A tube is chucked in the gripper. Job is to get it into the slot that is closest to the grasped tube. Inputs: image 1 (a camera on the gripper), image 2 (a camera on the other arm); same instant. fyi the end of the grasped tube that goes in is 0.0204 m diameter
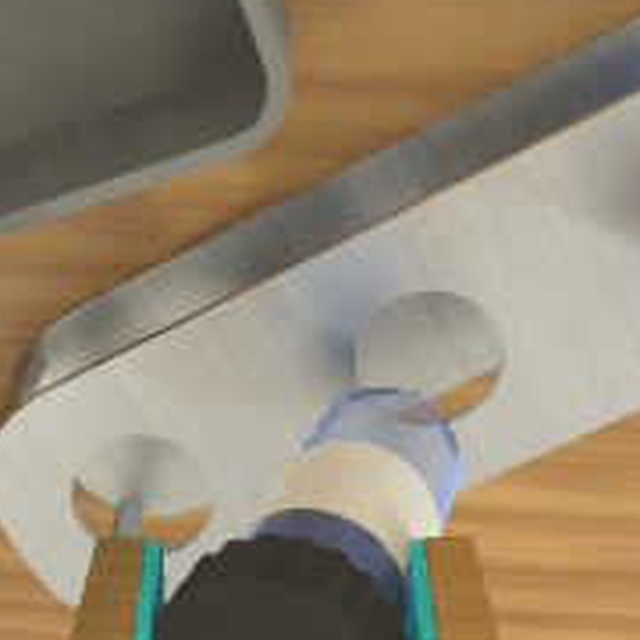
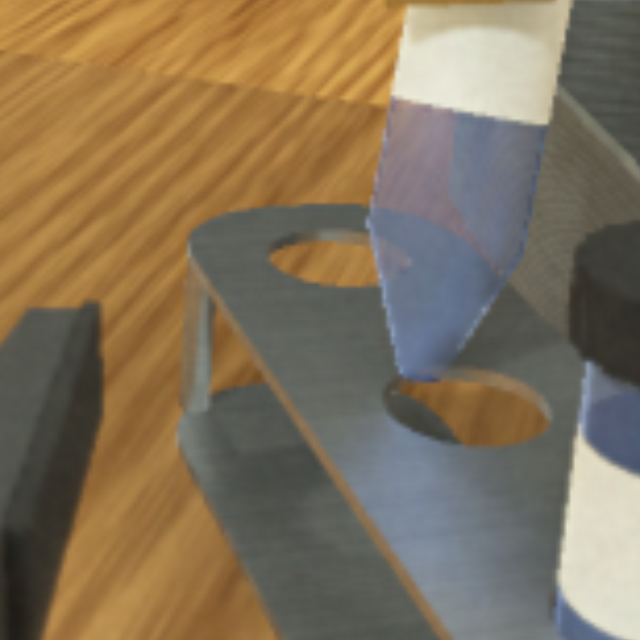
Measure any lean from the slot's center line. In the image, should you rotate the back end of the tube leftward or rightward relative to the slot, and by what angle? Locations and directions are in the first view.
Rightward, 15°

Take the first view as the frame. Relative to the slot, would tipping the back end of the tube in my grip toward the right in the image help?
Yes

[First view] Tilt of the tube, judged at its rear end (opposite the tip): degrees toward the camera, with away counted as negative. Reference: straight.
7°

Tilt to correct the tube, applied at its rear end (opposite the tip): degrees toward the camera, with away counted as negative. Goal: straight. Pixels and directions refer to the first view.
-7°

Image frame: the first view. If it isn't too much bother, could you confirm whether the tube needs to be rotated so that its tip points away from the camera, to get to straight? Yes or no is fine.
No

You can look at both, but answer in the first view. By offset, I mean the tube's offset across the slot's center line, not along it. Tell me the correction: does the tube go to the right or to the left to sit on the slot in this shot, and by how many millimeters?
To the right, 3.6 millimeters

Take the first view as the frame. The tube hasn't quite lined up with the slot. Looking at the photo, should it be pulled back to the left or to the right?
It should be pulled back to the right.

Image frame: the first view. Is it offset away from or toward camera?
Away
